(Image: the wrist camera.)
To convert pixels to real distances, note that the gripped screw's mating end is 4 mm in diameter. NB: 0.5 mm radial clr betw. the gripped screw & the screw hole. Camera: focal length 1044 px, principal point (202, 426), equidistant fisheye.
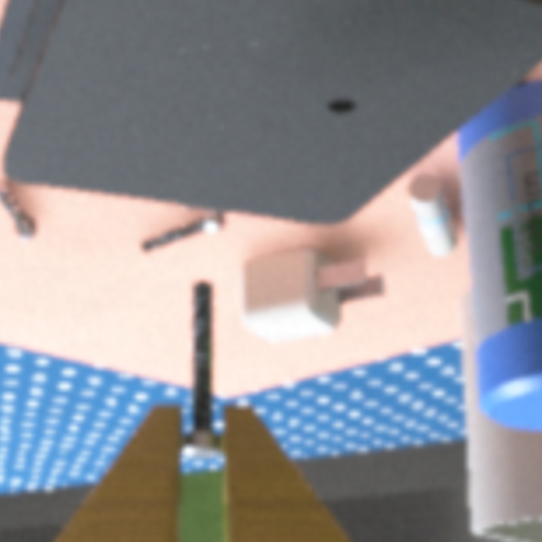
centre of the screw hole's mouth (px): (341, 106)
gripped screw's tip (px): (202, 284)
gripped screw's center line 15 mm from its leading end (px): (202, 371)
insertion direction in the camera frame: [0.00, -0.98, 0.22]
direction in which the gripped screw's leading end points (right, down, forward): [0.00, -0.98, 0.22]
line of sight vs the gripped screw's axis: 69 degrees
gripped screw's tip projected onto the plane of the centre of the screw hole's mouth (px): (202, 124)
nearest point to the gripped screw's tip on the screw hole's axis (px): (351, 269)
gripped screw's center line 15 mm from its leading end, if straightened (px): (202, 371)
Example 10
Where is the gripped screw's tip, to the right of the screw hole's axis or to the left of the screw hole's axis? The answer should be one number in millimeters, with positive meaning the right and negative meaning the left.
-24.0
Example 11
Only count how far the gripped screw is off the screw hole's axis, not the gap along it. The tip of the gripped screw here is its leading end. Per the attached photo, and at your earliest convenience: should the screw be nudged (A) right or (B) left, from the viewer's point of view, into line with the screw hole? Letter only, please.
A
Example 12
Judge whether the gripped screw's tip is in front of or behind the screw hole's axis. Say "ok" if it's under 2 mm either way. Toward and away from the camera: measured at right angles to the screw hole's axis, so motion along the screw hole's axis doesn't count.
behind
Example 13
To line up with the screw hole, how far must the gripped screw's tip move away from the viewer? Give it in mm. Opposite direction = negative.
-5.3
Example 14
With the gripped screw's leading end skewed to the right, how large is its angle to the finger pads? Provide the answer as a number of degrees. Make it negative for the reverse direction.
0
